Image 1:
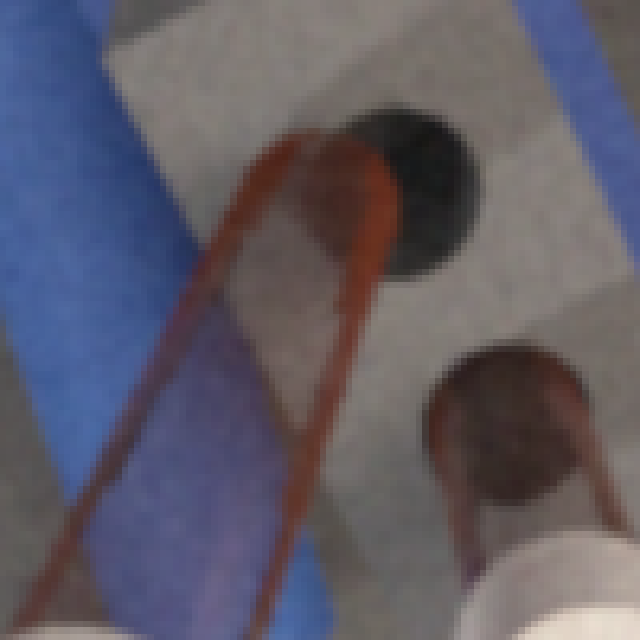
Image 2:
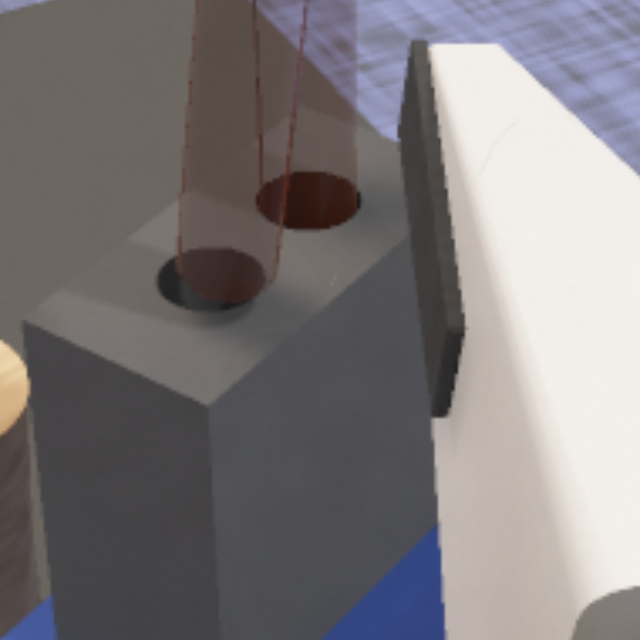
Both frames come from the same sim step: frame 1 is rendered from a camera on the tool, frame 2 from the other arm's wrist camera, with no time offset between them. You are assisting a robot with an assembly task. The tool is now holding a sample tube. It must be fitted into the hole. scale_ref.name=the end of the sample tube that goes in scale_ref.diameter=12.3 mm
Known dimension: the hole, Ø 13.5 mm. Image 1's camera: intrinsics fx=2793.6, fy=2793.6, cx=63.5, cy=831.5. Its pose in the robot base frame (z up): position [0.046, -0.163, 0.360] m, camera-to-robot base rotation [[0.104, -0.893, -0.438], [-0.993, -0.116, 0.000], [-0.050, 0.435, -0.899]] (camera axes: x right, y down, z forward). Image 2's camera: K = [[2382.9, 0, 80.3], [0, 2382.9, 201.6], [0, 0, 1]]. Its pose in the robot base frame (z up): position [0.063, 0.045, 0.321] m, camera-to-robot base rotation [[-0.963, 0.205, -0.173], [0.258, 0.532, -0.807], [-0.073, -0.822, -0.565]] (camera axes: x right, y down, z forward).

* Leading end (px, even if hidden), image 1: (318, 207)
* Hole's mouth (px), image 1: (393, 196)
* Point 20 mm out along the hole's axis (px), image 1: (409, 261)
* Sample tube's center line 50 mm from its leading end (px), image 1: (219, 445)
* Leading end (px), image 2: (226, 269)
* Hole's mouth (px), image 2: (210, 278)
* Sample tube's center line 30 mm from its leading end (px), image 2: (245, 73)
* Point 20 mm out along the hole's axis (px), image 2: (203, 143)
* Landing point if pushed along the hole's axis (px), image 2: (228, 305)
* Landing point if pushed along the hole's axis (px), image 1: (315, 191)
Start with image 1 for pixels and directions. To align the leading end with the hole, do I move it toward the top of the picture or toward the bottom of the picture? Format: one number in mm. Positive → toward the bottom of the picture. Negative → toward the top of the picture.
0
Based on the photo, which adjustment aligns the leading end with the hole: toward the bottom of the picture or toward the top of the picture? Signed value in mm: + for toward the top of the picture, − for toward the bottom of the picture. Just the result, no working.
0
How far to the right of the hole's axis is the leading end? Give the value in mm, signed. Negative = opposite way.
-6
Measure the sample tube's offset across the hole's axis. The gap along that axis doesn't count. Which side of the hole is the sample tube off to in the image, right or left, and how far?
Left, 6 mm
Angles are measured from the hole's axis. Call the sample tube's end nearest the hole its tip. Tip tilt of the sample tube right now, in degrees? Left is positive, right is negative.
-8.4°
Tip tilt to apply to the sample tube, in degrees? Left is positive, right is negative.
+8.4°
